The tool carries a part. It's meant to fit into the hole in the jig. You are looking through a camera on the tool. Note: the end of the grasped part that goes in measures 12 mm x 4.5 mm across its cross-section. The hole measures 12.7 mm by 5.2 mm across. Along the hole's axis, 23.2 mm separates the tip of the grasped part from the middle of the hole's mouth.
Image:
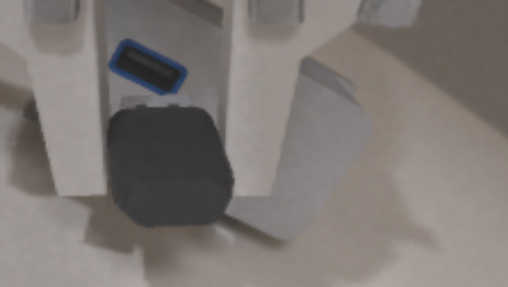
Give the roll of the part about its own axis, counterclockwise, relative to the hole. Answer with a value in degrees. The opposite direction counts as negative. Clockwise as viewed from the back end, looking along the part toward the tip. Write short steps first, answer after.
Across its tip, its midline runs from [119, 108] to [189, 106]
Matched to the hole, that would run from [124, 91] to [184, 122]
So it's rolled about 30° counterclockwise
Final answer: 30
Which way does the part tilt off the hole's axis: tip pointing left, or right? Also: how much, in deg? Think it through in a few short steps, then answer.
Tip at [154, 107]
30 mm back along its center line: [170, 175]
If it were straight, that would be at [177, 178]
The difference has a component of 5.5 px left
At about 6.99 px/mm, that's 5.5 / 6.99 = 0.8 mm
Its back end leans asin(0.8 / 30) = 2° that way, so its tip points right
Final answer: 2° right
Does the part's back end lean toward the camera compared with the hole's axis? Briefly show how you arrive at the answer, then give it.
If it were straight, the part would be seen about 21° from end-on
It's seen about 20° from end-on
Its back end leans 21 - 20 = 1° toward the camera, so its tip points away from the camera
Final answer: yes
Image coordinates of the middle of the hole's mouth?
[148, 68]
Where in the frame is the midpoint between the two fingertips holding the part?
[164, 155]
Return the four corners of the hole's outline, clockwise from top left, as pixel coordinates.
[126, 43], [183, 71], [169, 93], [113, 66]
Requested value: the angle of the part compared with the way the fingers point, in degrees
70
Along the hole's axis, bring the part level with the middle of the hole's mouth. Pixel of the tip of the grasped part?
[141, 66]
